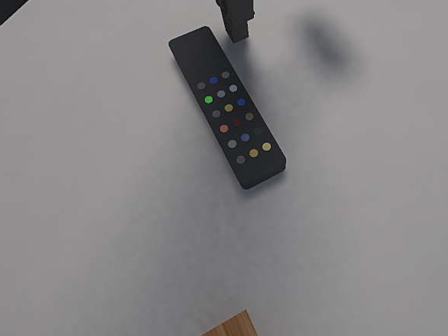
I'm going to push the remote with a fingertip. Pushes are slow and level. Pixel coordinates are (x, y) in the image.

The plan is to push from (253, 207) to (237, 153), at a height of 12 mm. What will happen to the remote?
It slides along with almost no turn.

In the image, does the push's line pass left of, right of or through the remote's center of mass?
Through it

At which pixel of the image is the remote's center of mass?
(224, 102)
